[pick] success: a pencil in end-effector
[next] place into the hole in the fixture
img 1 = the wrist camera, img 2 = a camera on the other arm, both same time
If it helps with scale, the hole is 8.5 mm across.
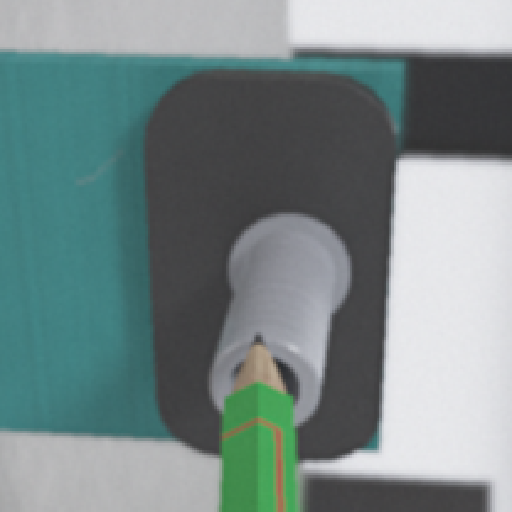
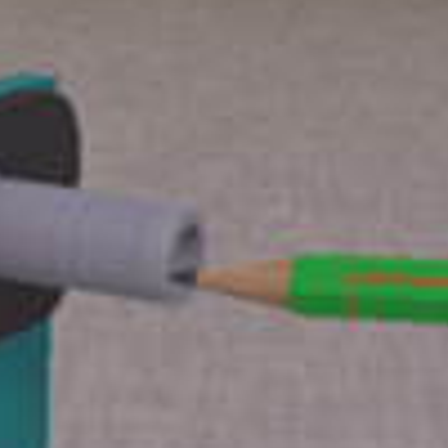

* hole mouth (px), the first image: (264, 387)
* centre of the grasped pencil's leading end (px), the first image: (258, 336)
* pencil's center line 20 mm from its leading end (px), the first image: (258, 428)
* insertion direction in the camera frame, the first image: [0.11, -0.49, 0.87]
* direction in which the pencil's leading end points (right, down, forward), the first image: [0.00, -0.49, 0.87]
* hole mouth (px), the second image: (187, 258)
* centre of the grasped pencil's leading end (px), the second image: (168, 276)
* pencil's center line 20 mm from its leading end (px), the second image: (320, 285)
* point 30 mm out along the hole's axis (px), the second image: (416, 296)
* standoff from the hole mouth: 1.1 mm
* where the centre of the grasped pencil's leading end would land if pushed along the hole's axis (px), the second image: (160, 275)
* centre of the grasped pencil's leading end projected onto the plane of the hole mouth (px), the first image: (259, 332)
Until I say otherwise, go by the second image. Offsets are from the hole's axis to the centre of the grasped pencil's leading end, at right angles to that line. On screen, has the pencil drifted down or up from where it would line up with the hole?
Down
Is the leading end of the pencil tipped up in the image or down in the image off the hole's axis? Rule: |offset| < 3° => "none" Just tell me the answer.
down
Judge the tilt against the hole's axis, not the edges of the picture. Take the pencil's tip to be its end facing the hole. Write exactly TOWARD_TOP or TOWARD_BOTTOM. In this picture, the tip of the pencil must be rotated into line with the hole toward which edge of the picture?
TOWARD_TOP
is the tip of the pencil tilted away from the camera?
yes
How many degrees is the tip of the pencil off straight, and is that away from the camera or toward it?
2°, away from the camera
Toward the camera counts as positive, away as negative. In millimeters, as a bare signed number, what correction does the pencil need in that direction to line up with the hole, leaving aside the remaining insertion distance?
-6.8
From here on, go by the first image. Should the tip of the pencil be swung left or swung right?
It should be swung right.
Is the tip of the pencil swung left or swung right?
It's swung left.
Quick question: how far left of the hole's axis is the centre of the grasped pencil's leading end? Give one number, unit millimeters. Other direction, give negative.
2.0
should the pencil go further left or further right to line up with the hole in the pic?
further right
